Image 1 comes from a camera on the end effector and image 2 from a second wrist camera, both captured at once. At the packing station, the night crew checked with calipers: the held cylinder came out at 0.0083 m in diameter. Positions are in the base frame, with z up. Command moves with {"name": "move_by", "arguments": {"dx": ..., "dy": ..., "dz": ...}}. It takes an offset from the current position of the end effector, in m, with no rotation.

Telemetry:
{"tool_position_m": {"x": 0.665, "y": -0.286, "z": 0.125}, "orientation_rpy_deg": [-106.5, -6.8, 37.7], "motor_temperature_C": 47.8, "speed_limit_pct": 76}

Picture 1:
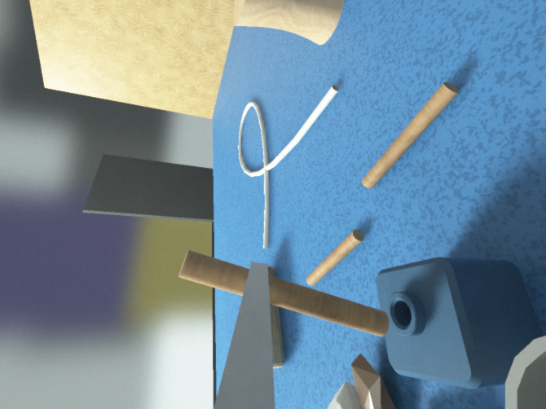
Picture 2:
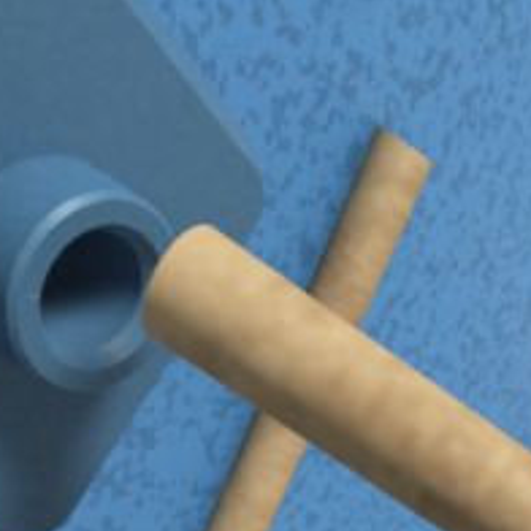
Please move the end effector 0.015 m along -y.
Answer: {"name": "move_by", "arguments": {"dx": 0.000, "dy": -0.015, "dz": 0.000}}
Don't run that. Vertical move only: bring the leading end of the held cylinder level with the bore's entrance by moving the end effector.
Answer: {"name": "move_by", "arguments": {"dx": 0.000, "dy": 0.000, "dz": -0.006}}
